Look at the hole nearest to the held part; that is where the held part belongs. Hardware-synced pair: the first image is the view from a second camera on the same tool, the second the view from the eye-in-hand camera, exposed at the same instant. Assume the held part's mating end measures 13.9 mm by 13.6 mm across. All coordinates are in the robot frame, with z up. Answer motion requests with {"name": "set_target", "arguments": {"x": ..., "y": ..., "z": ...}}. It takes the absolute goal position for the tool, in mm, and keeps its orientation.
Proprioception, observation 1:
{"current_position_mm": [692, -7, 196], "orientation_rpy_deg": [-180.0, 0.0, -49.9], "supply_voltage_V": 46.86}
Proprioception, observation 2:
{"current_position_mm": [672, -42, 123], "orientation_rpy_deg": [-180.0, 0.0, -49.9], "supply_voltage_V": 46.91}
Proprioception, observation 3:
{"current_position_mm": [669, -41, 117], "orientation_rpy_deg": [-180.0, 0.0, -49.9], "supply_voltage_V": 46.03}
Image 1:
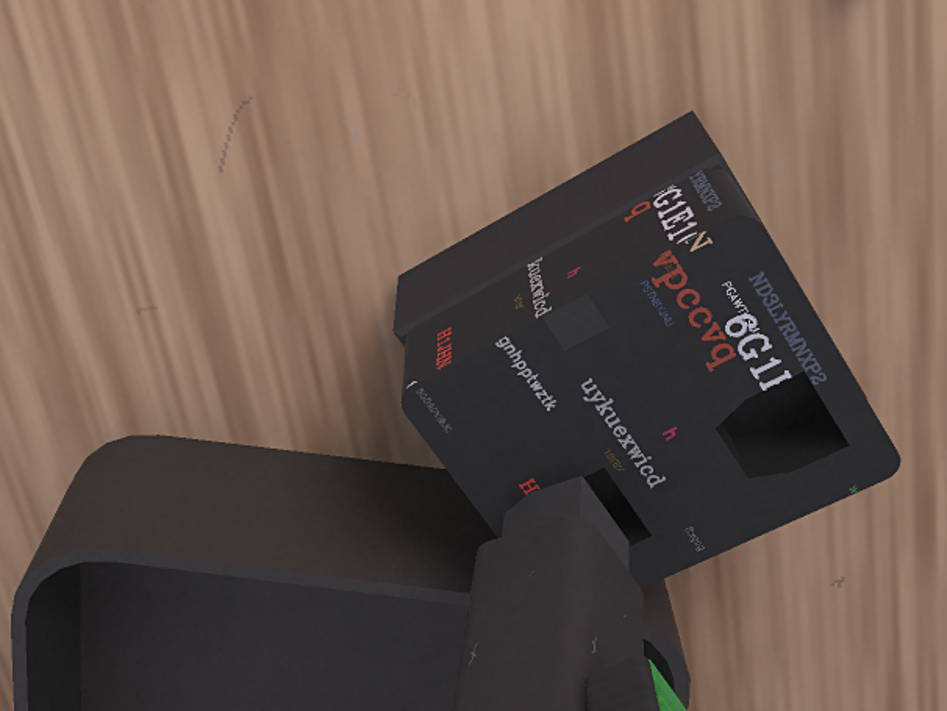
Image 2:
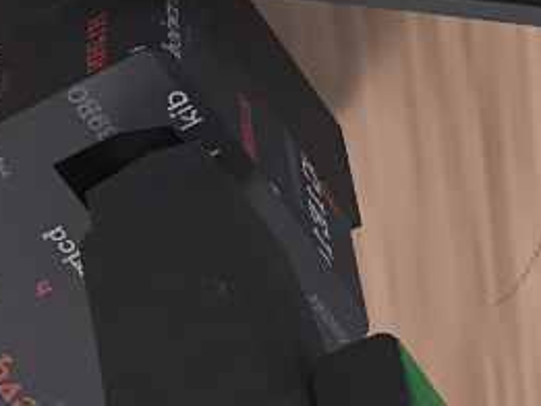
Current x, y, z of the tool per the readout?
[669, -41, 117]

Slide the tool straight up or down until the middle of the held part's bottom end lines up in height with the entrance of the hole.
{"name": "set_target", "arguments": {"x": 669, "y": -41, "z": 116}}

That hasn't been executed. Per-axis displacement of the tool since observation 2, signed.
[-3, 1, -6]
